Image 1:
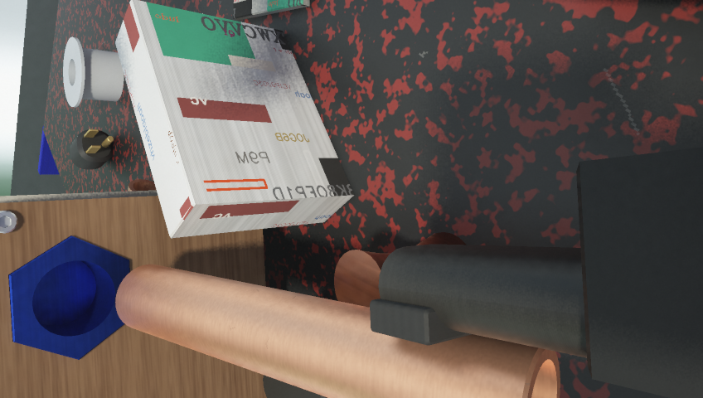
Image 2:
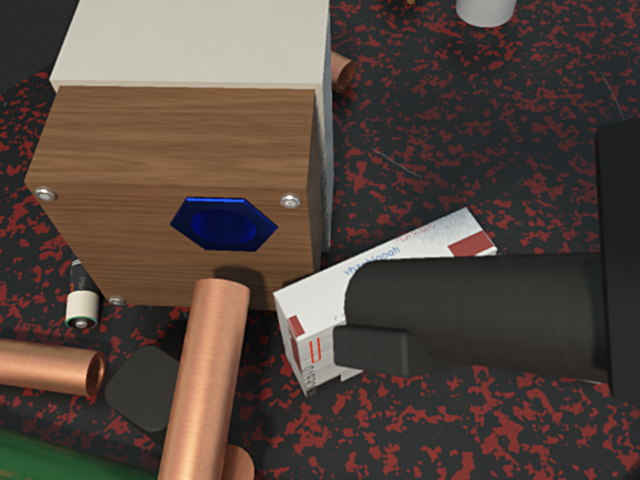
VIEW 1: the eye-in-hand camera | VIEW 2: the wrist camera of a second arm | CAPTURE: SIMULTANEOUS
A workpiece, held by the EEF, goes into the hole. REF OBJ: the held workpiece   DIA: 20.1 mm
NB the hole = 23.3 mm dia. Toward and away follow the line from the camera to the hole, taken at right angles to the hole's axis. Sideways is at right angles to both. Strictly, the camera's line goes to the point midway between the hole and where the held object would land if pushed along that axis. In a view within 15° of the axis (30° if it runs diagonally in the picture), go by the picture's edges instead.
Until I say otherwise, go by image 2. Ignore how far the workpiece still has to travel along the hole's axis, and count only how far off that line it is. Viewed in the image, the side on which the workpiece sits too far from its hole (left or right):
Right

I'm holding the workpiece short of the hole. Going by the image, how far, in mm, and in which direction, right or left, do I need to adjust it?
3.3 mm, left

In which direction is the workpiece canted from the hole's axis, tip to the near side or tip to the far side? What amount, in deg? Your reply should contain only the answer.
near side, 10 degrees

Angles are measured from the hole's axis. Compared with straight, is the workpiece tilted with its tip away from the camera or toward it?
It's tilted with its tip toward the camera.

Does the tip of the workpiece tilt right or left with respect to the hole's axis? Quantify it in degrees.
right, 1 degree

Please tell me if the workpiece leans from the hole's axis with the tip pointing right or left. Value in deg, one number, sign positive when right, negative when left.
1

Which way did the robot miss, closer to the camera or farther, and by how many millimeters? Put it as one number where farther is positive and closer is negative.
+15.8 mm

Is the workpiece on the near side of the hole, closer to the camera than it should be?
No
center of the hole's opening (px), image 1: (75, 298)
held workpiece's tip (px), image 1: (147, 296)
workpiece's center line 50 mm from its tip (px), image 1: (256, 326)
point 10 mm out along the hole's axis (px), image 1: (84, 302)
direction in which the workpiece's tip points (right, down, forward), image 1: [-0.79, -0.03, 0.61]
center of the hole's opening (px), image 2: (223, 227)
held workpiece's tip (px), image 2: (223, 287)
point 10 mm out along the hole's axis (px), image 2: (219, 251)
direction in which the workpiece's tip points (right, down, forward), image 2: [0.12, -0.92, 0.37]
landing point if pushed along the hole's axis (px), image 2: (228, 250)
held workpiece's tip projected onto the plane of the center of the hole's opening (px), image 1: (129, 290)
